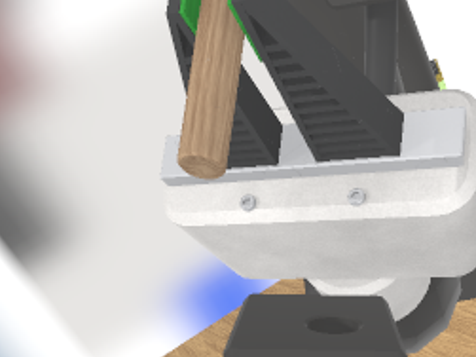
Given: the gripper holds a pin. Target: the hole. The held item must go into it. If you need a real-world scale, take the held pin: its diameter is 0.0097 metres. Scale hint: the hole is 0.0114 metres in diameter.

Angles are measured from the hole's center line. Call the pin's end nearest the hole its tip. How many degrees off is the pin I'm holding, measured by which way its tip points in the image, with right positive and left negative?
-8°

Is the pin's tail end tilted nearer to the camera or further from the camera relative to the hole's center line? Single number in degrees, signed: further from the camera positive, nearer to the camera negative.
34

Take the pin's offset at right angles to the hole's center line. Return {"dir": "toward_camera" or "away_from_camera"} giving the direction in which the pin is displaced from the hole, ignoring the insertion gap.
{"dir": "away_from_camera"}

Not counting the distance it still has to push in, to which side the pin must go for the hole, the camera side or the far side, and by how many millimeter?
To the camera side, 12.4 mm.
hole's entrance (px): (333, 323)
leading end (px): (201, 168)
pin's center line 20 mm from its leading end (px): (214, 78)
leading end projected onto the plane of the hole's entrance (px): (211, 306)
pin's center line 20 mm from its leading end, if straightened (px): (192, 52)
